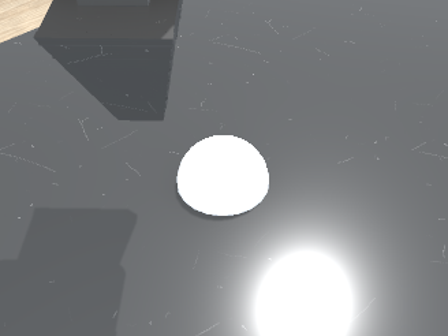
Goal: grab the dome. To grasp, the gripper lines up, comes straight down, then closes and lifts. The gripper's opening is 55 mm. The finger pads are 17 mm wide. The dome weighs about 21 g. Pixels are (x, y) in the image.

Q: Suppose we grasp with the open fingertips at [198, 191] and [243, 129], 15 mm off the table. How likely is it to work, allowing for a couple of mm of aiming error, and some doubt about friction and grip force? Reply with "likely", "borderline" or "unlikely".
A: borderline
